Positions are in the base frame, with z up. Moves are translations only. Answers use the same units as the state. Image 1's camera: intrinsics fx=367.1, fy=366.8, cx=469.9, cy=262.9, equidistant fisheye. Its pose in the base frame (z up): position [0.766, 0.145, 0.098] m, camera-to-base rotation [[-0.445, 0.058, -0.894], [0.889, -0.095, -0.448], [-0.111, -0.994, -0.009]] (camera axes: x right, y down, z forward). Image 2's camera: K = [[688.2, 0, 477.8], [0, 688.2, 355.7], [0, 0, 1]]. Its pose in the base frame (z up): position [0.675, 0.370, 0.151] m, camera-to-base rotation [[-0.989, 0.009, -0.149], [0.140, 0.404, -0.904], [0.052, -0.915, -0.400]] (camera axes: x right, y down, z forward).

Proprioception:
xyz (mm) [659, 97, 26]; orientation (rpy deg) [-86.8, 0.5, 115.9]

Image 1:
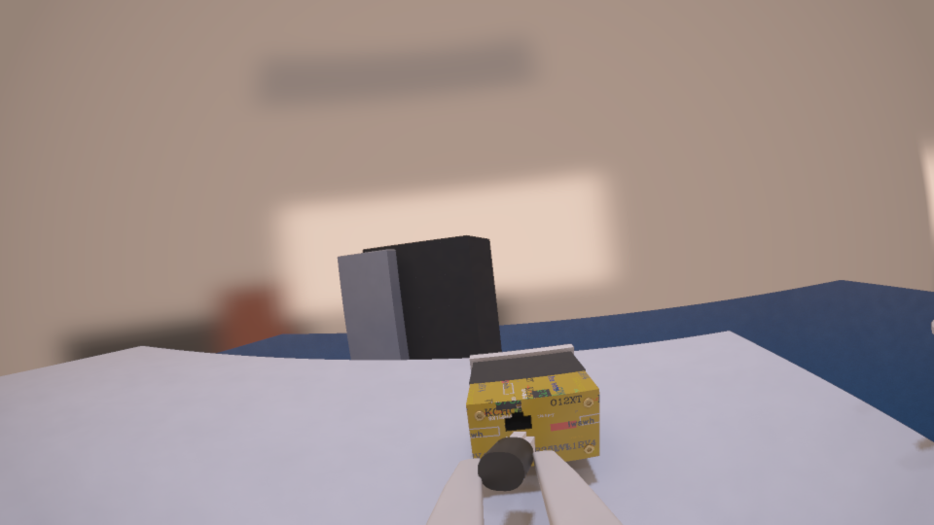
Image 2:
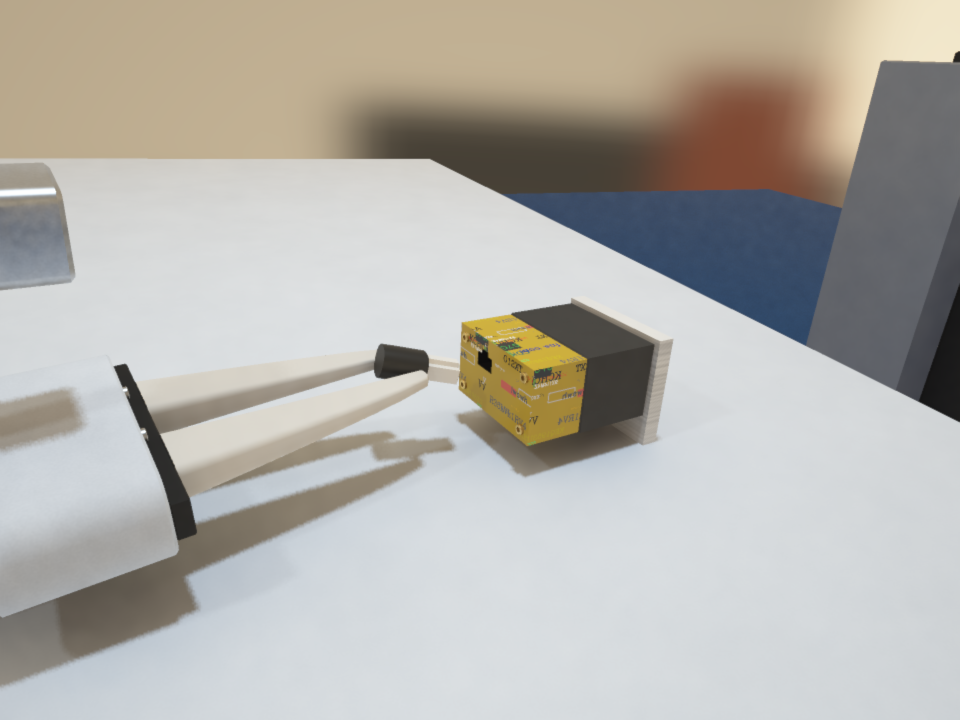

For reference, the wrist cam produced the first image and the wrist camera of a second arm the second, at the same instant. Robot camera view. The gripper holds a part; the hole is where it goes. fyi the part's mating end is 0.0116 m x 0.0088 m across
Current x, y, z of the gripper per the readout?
[659, 97, 26]

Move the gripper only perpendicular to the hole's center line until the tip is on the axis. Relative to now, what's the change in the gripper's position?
[0, 0, 2]
